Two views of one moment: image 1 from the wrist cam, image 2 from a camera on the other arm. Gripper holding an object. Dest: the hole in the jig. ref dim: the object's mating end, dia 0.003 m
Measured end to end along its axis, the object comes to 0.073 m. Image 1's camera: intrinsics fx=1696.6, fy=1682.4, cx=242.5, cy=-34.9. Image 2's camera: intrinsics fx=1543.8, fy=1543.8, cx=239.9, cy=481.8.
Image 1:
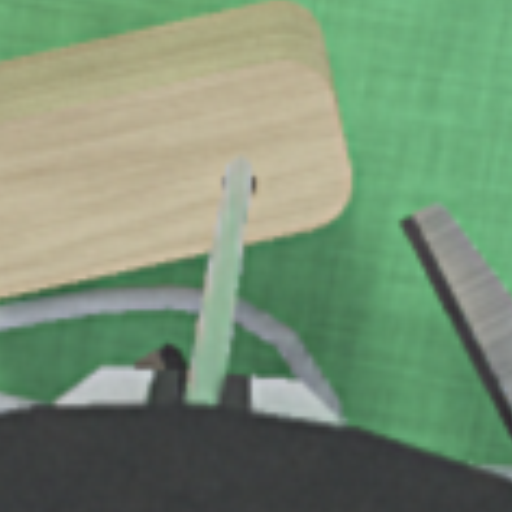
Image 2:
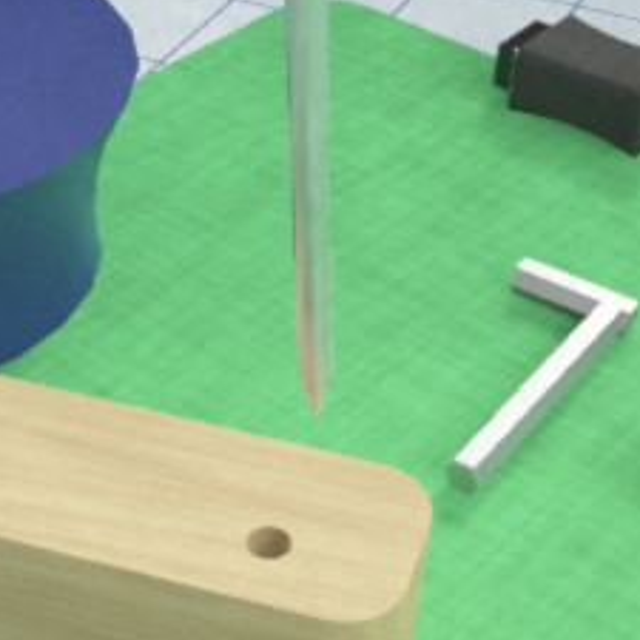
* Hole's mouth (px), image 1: [238, 184]
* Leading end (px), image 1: [241, 156]
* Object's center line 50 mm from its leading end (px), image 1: [207, 377]
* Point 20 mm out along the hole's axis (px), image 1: [236, 243]
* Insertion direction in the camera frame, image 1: [0.01, -0.18, 0.98]
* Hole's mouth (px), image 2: [268, 542]
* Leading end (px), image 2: [316, 413]
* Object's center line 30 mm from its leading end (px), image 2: [308, 112]
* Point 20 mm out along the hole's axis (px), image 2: [277, 367]
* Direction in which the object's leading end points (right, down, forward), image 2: [0.05, 0.71, 0.70]
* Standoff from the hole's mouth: 11 mm
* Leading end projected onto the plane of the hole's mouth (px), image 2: [309, 501]
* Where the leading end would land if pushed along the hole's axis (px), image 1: [242, 129]
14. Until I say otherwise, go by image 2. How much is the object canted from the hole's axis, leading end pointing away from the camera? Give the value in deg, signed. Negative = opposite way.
2
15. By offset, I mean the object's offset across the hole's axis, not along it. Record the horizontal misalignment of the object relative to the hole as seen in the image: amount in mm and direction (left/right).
3 mm right
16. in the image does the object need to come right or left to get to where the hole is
left
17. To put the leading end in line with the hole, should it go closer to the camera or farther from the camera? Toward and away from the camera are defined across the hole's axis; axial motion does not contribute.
Closer
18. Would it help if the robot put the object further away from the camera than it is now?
No
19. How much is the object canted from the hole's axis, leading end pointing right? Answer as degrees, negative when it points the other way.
4
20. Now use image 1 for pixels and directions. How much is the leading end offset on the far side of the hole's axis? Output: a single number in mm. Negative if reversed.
-7
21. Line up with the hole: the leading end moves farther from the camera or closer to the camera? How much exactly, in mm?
Farther, 7 mm
